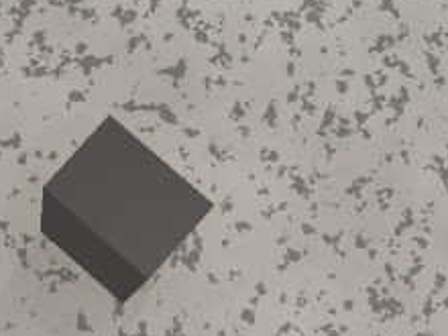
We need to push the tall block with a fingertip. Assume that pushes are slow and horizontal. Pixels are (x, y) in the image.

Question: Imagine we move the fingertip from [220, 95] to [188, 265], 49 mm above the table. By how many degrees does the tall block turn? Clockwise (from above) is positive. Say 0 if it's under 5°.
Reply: 54
